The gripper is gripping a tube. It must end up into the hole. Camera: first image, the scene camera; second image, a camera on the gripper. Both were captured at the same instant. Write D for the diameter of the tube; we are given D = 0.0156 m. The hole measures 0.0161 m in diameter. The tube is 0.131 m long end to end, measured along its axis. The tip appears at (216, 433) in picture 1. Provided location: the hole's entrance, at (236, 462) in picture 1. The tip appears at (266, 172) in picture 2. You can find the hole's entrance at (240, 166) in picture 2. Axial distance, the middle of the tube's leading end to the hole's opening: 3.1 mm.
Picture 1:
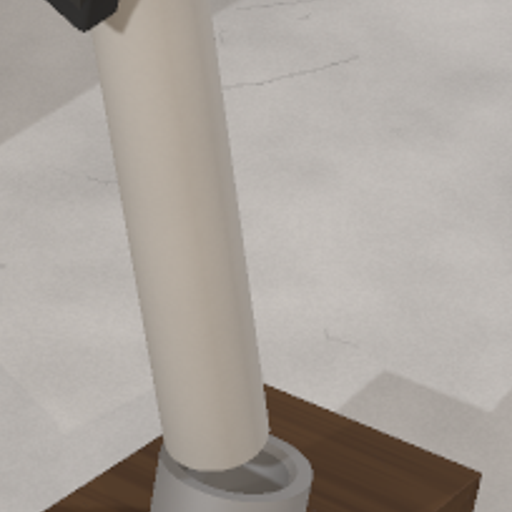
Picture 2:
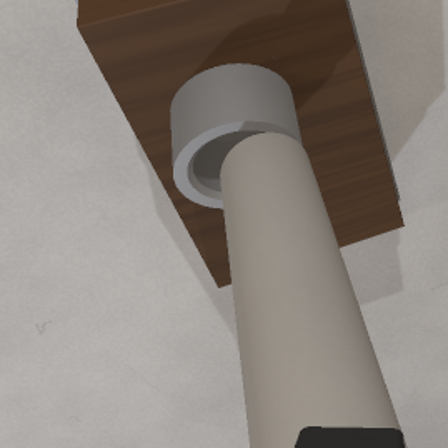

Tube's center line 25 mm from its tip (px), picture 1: (196, 306)
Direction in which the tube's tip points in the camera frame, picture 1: [0.15, 0.73, 0.66]
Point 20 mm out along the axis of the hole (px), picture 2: (251, 255)
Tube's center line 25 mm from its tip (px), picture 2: (281, 241)
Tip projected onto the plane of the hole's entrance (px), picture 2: (264, 160)
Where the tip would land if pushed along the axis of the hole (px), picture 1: (213, 451)
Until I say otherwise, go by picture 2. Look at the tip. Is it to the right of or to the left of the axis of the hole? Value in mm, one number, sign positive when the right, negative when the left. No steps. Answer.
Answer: 4.2
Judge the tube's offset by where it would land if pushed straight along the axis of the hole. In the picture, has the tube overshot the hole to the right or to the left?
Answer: It has overshot to the right.
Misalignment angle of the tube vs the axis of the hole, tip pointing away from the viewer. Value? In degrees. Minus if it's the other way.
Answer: 22
